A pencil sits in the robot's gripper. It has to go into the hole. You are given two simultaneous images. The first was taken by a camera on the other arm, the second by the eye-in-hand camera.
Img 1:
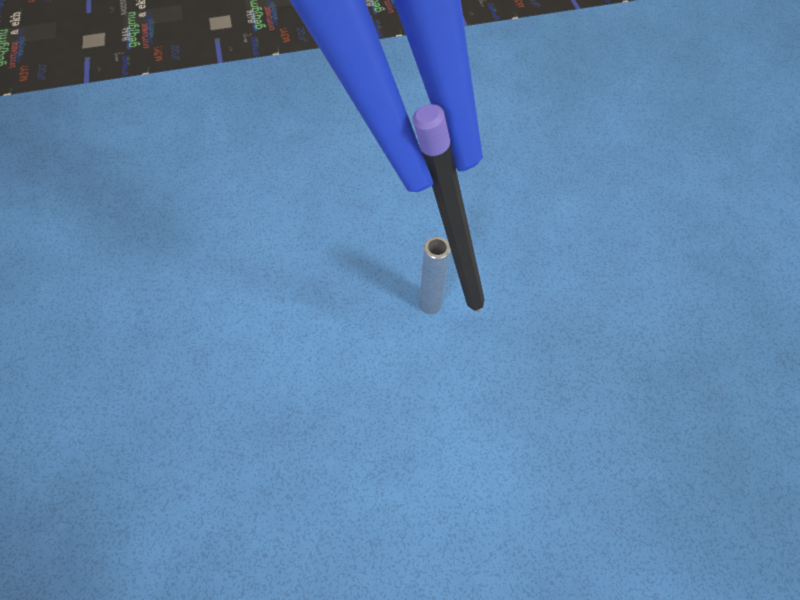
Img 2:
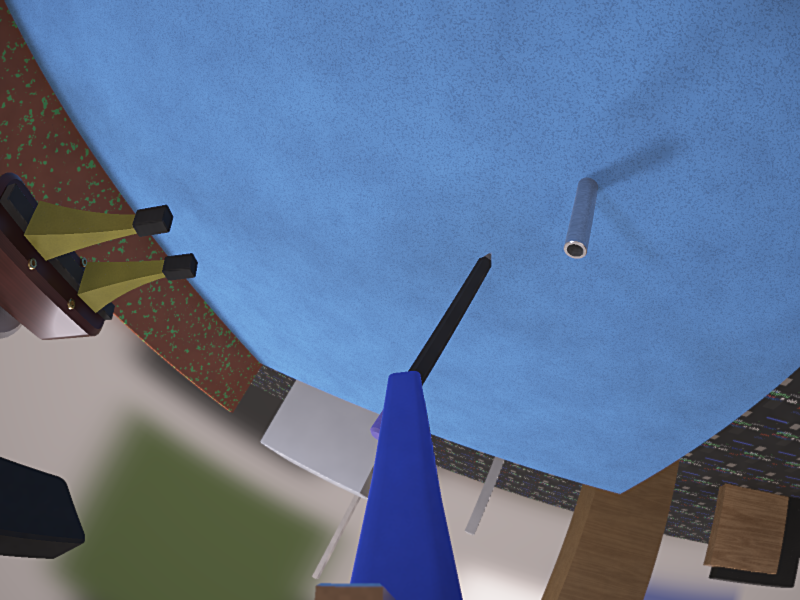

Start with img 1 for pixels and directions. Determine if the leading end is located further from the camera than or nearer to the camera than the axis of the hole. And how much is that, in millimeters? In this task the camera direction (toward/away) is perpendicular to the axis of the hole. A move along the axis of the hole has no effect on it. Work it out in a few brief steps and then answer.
Img 1: leading end at [478, 311], hole at [437, 247]
Img 2: leading end at [490, 253], hole at [575, 250]
Let g be the gap along the axis, d the offset away from img 1's camera, and s the offset to the right in img 1
s ≈ 21.5 mm
In img 1 it looks -23.2 mm out along the axis: 0.57 g + 0.82 d - 0.06 s = -23.2
In img 2 it looks -40.1 mm across the axis (right is positive): 0.9 d - 0.43 s = -40.1
Solving: g = 10.9 mm, d = -34.3 mm
Answer: 34.3 mm nearer
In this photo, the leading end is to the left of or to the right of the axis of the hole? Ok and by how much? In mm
21.5 mm right
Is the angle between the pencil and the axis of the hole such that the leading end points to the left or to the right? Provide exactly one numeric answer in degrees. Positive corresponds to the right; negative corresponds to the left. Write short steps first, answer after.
Leading end at [478, 311]
50 mm back along its center line: [462, 249]
If it were straight, that would be at [499, 236]
The difference has a component of 34.0 px to the left
At about 3.19 px/mm, that's 34.0 / 3.19 = 10.7 mm
Its tail end leans asin(10.7 / 50) = 12° that way, so its leading end points to the right
Answer: 12
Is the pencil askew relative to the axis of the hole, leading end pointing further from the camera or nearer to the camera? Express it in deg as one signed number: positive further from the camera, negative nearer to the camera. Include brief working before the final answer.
Leading end at [478, 311]
50 mm back along its center line: [462, 249]
If it were straight, that would be at [499, 236]
The difference has a component of 16.0 px nearer to the camera
At about 2.58 px/mm, that's 16.0 / 2.58 = 6.2 mm
Its tail end leans asin(6.2 / 50) = 7° that way, so its leading end points further from the camera
Answer: 7
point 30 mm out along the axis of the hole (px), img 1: [442, 203]
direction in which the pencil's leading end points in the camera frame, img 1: [0.22, 0.41, 0.88]
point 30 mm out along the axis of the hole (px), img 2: [563, 298]
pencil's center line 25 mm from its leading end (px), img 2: [473, 281]
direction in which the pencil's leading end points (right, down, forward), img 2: [0.46, -0.60, 0.65]
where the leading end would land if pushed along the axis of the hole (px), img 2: [496, 238]
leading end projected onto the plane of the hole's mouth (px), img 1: [474, 323]
